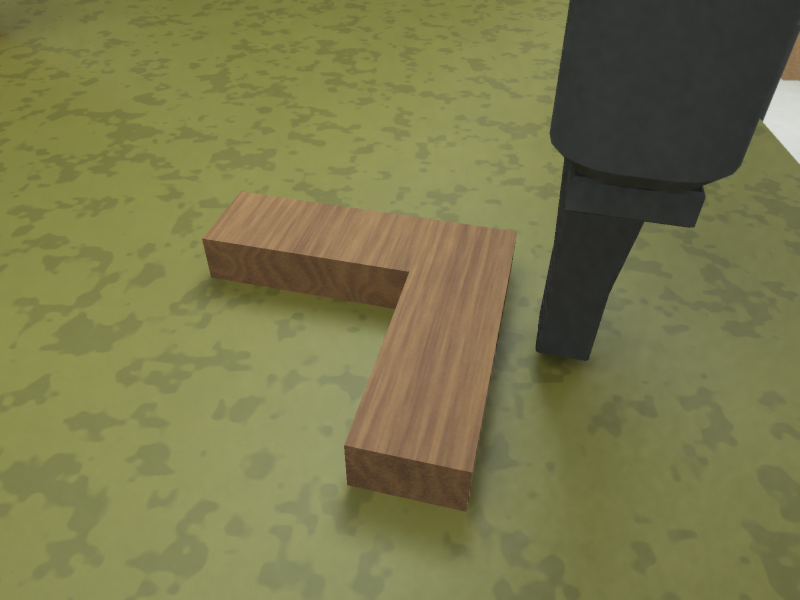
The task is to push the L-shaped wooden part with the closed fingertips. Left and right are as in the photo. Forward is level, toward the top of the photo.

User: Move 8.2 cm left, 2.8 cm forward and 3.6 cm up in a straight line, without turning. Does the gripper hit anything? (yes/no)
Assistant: yes
